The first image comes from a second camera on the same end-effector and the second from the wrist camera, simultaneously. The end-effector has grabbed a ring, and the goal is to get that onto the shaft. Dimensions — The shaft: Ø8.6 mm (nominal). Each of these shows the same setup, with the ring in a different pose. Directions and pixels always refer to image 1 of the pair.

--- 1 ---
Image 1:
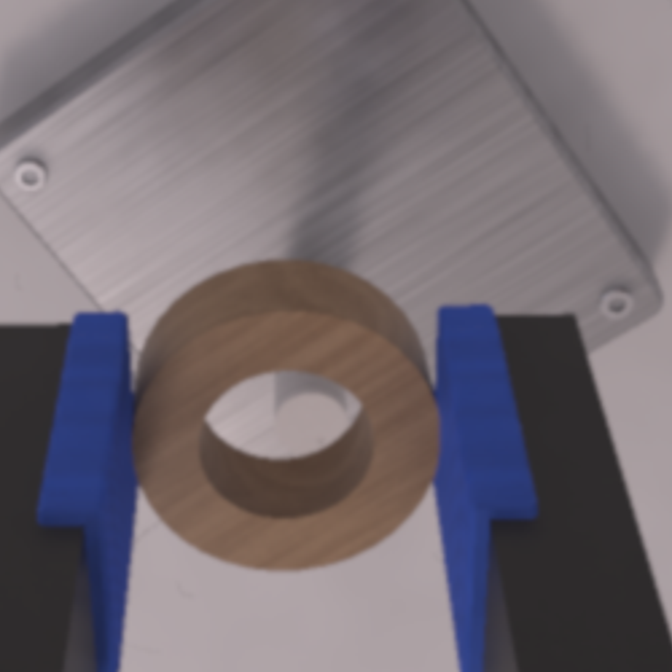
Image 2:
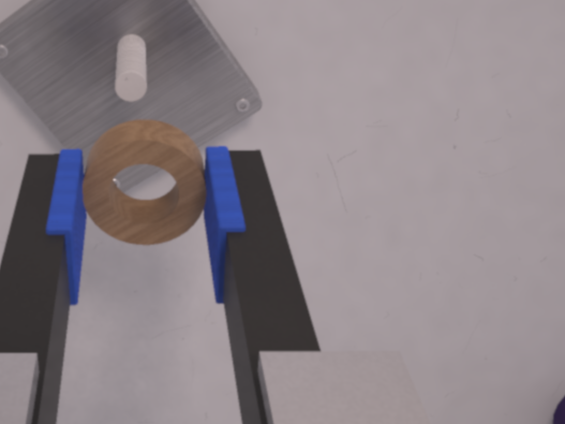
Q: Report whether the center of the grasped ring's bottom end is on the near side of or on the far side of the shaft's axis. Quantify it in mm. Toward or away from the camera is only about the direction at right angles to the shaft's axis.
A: near side, 16 mm

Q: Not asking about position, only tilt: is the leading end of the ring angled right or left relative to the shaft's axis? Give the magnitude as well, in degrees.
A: left, 2°
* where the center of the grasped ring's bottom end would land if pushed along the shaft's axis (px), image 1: (280, 305)
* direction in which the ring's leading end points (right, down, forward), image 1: [0.00, -0.50, 0.87]

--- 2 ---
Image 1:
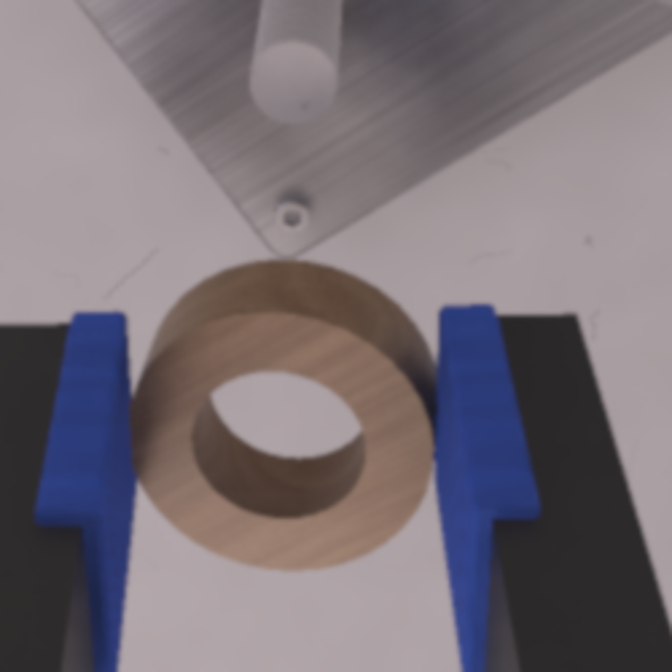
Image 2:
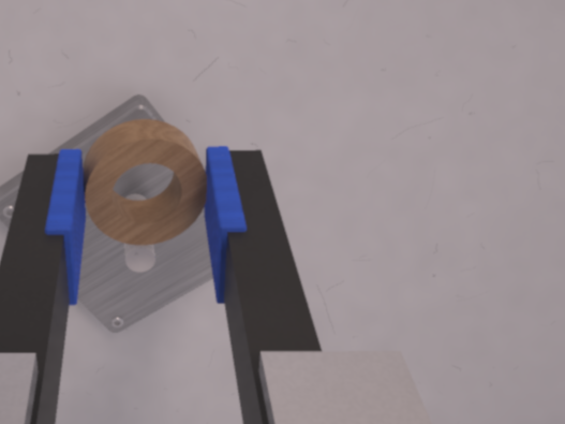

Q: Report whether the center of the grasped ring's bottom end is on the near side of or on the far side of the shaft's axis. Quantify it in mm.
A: far side, 32 mm

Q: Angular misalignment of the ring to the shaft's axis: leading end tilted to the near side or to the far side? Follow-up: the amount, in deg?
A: near side, 1°

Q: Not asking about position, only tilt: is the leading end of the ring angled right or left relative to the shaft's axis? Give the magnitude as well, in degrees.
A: right, 4°
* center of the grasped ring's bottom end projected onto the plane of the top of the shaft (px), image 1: (293, 365)
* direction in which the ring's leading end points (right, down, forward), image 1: [0.17, -0.50, 0.85]

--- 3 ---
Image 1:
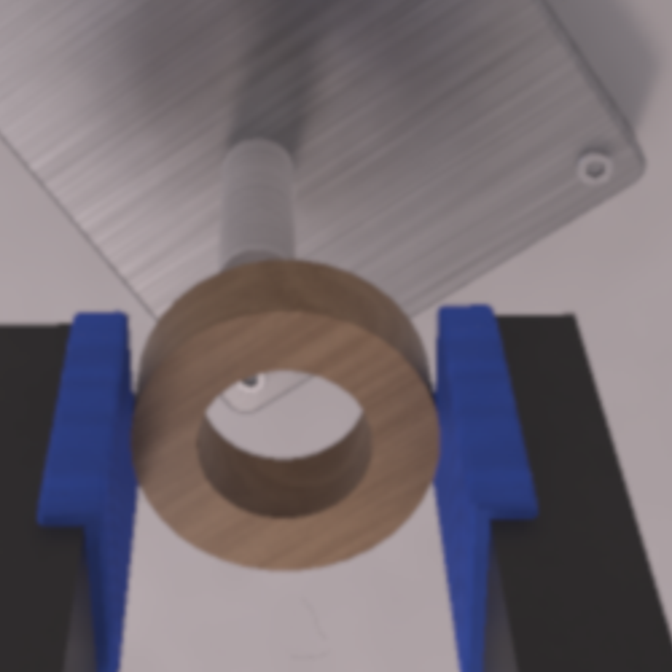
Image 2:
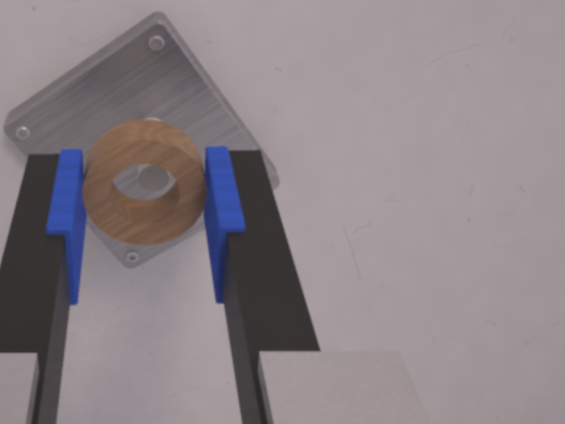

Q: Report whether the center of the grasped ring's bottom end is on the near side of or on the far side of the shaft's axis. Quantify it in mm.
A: far side, 8 mm

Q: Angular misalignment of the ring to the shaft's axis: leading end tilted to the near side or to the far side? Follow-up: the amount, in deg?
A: 0°

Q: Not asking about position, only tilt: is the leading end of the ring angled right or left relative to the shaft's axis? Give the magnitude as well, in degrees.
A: 0°
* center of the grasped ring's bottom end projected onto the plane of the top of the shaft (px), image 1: (282, 345)
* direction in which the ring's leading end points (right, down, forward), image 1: [0.03, -0.50, 0.87]

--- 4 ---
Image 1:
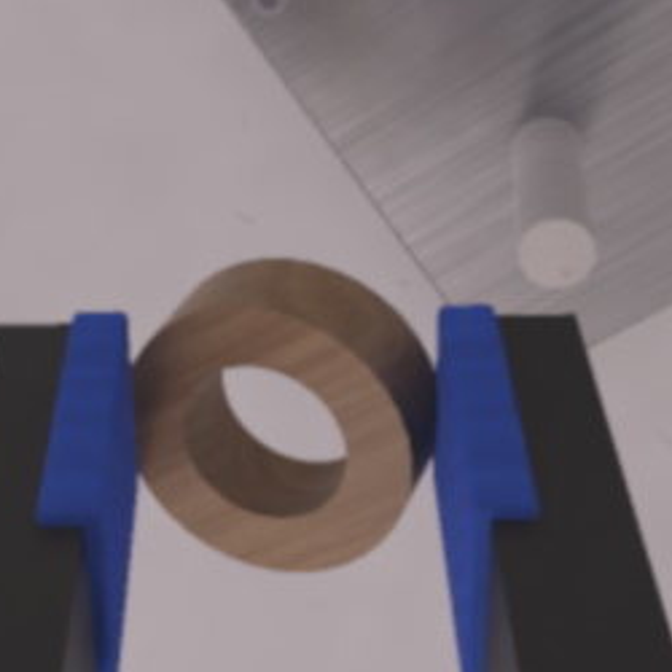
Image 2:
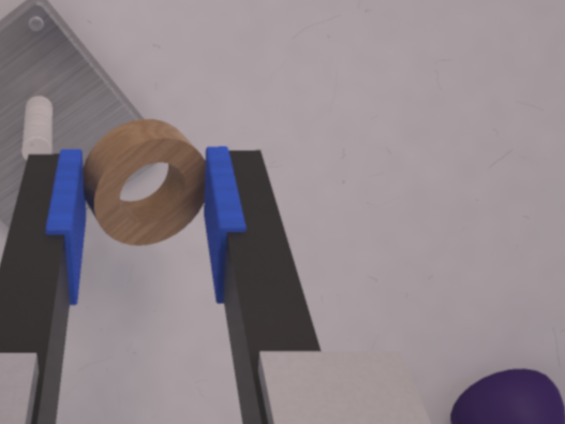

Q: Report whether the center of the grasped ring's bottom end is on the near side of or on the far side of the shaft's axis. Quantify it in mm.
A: far side, 5 mm

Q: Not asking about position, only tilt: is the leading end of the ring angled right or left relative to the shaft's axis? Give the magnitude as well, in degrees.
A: right, 15°
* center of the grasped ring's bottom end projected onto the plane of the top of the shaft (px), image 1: (315, 285)
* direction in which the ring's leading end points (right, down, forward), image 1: [0.38, -0.47, 0.80]

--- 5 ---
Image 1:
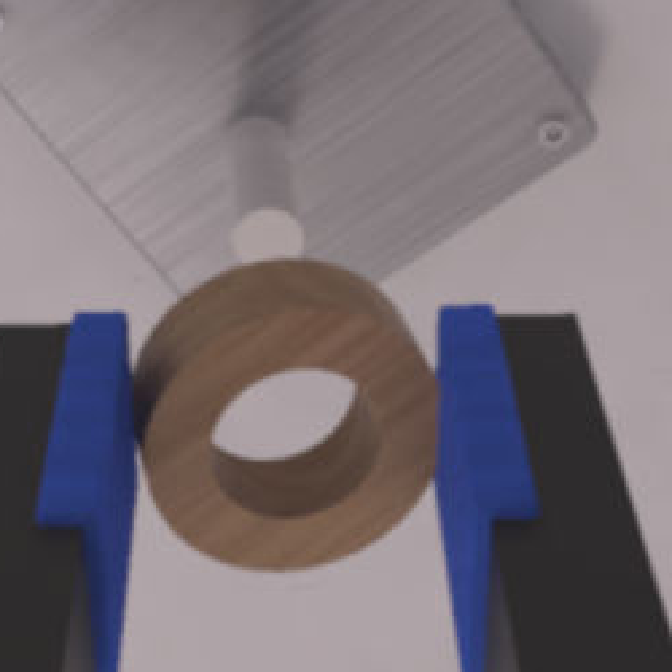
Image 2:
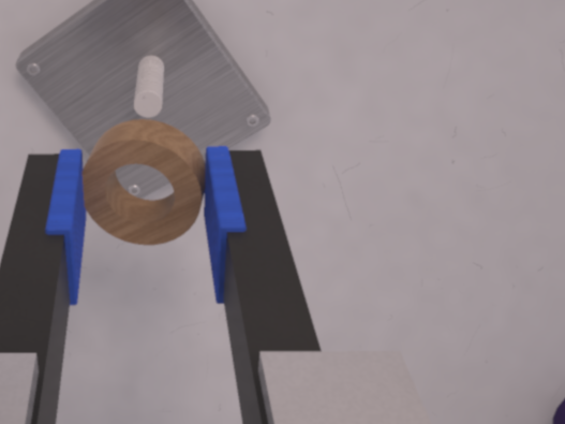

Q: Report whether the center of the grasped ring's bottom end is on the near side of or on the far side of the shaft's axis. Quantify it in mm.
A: near side, 2 mm

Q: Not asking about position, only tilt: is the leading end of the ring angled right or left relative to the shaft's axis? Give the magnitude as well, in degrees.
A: left, 8°
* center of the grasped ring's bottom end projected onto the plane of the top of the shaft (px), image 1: (256, 230)
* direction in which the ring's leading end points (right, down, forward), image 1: [-0.17, -0.48, 0.86]
